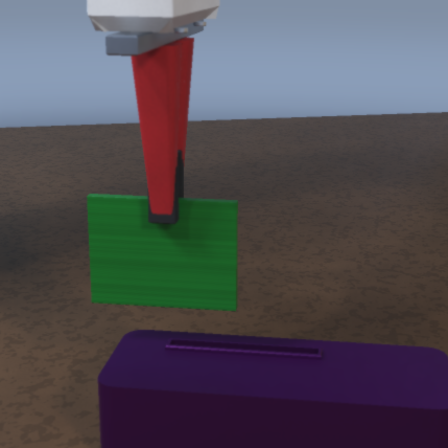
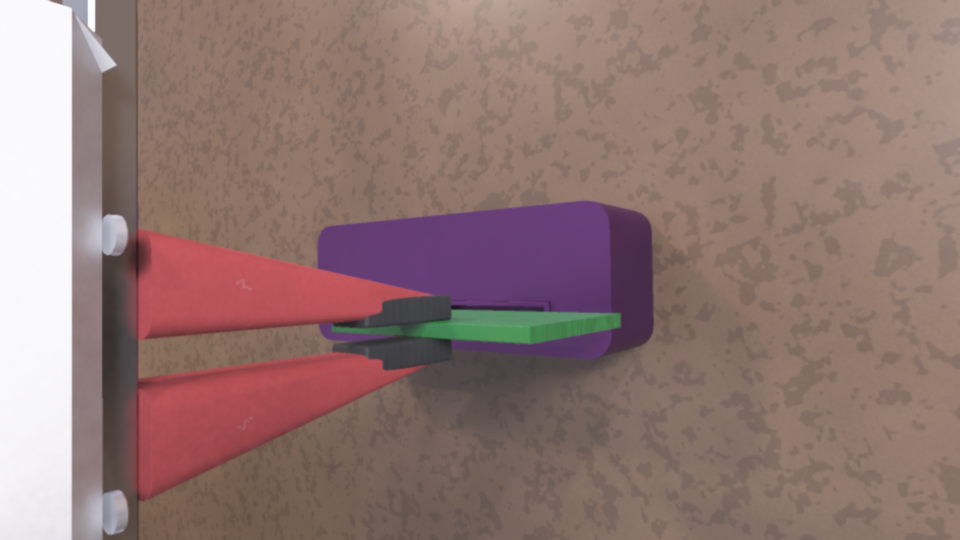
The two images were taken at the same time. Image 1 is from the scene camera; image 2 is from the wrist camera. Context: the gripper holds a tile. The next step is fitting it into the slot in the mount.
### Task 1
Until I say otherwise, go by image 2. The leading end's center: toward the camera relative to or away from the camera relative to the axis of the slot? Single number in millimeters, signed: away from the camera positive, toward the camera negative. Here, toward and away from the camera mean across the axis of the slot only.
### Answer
-32

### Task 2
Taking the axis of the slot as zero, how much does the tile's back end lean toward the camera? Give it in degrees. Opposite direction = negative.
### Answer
0

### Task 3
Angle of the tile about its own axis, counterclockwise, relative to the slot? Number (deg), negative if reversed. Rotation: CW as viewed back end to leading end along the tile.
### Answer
0

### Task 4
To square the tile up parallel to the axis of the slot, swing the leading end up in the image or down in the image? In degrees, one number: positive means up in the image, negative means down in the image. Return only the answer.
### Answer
0
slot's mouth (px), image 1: [243, 346]
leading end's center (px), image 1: [164, 305]
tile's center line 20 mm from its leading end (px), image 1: [163, 257]
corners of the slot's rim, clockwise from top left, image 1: [171, 339], [318, 348], [318, 354], [169, 344]
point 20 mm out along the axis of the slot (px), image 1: [244, 299]
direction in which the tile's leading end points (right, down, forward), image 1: [-0.02, 0.97, 0.25]
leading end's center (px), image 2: [523, 317]
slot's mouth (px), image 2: [467, 312]
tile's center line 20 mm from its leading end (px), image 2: [481, 322]
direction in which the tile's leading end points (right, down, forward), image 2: [0.59, 0.01, 0.81]
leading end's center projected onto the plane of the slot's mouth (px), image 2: [551, 314]
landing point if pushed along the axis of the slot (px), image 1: [164, 341]
